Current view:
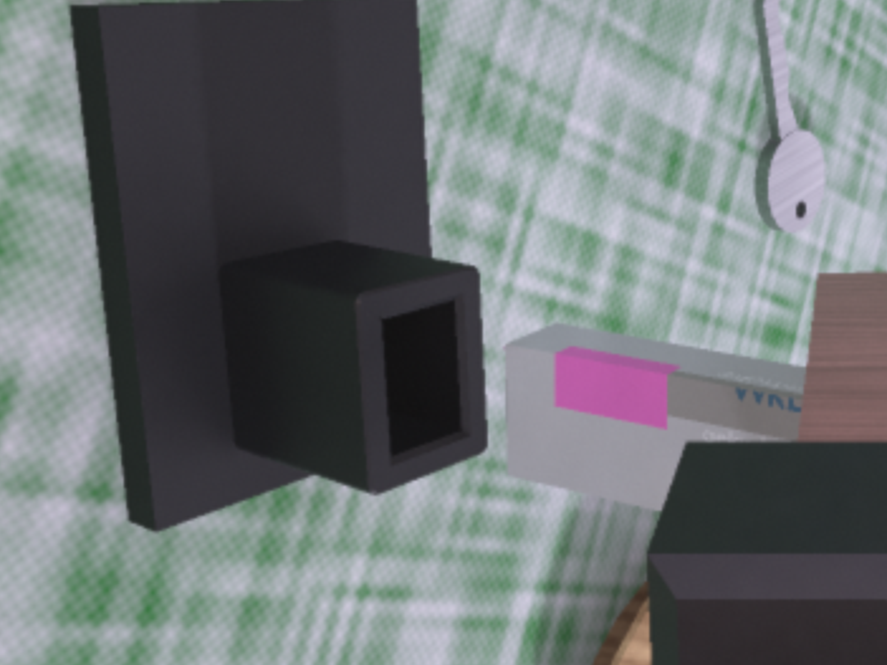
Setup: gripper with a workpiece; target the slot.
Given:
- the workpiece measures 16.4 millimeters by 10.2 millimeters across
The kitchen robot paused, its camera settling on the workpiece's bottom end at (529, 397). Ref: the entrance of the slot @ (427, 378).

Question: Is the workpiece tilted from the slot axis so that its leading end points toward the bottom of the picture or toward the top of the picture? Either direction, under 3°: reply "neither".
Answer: neither
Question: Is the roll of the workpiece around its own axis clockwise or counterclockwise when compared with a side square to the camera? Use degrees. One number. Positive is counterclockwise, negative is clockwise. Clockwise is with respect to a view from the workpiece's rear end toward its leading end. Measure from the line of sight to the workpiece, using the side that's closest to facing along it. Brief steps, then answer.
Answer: Across its leading end, its midline runs from (528, 335) to (530, 457)
Square to the camera, that would run from (543, 334) to (514, 460)
So it's rolled about 24° counterclockwise
Answer: 24
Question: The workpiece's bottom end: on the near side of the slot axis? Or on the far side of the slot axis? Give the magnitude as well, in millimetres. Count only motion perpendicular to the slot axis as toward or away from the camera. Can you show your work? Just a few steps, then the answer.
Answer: Leading end at (529, 397), slot at (427, 378)
Gap along the axis ≈ 15.3 mm
Pushed straight in, it lands at (442, 375)
Its miss has a component of 13.0 px to the far side
Scale that way ≈ 5.91 px/mm
Offset = 13.0 / 5.91 = 2.2 mm
Answer: 2.2 mm to the far side
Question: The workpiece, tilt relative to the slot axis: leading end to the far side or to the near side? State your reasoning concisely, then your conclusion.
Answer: Leading end at (529, 397)
20 mm back along its center line: (673, 427)
If it were straight, that would be at (656, 429)
The difference has a component of 17.7 px to the far side
At about 5.3 px/mm, that's 17.7 / 5.3 = 3.3 mm
Its rear end leans asin(3.3 / 20) = 9° that way, so its leading end points to the near side
Answer: near side
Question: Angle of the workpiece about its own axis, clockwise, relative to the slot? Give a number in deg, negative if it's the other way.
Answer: 0
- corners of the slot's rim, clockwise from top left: (386, 320), (459, 300), (466, 431), (395, 458)
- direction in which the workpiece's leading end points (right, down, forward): [-0.91, -0.13, 0.39]
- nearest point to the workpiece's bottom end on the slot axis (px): (515, 400)
